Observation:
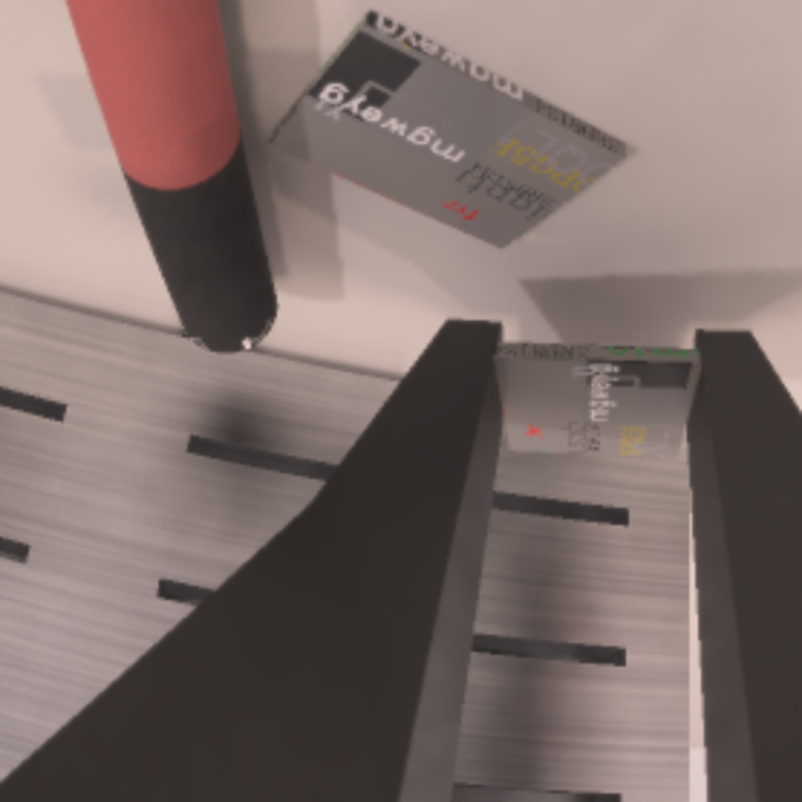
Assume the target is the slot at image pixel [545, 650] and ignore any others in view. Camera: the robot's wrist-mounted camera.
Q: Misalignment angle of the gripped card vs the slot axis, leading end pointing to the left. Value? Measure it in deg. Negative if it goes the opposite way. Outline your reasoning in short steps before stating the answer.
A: Leading end at (594, 448)
30 mm back along its center line: (597, 360)
If it were straight, that would be at (666, 362)
The difference has a component of 66.8 px to the left
At about 8.12 px/mm, that's 66.8 / 8.12 = 8.2 mm
Its back end leans asin(8.2 / 30) = 16° that way, so its leading end points to the right
Answer: -16
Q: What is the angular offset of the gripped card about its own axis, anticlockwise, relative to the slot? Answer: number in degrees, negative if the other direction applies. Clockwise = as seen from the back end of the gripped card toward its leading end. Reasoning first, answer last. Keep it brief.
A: Across its leading end, its midline runs from (510, 444) to (677, 450)
Matched to the slot, that would run from (510, 444) to (677, 450)
So it's rolled about 0°
Answer: 0
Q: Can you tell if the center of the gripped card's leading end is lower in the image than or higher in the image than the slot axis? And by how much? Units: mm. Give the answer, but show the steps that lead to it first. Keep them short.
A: Leading end at (594, 448), slot at (545, 650)
Gap along the axis ≈ 18.4 mm
Pushed straight in, it lands at (560, 486)
Its miss has a component of 164.8 px toward the top of the picture
Scale that way ≈ 6.14 px/mm
Offset = 164.8 / 6.14 = 26.8 mm
Answer: Higher, 26.8 mm
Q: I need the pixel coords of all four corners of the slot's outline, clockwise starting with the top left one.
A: (463, 631), (625, 647), (625, 666), (462, 650)
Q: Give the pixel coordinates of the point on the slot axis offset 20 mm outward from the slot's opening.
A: (583, 627)
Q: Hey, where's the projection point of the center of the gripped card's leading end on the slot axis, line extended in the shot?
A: (579, 629)
